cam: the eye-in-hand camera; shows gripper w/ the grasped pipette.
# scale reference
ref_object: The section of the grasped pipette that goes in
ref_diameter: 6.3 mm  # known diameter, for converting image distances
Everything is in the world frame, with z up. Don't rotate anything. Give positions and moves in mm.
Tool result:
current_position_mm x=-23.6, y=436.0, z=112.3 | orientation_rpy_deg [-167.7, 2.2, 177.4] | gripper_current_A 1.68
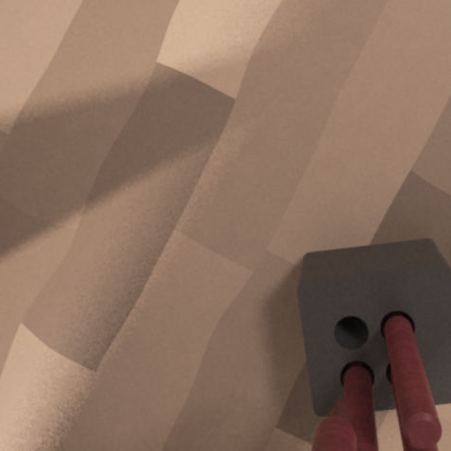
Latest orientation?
[-167.7, 2.2, 177.4]
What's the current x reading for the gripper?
-23.6
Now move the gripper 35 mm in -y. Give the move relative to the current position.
x=0.0, y=-35.0, z=0.0
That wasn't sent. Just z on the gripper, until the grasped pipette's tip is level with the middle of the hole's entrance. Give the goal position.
x=-23.6, y=436.0, z=79.9
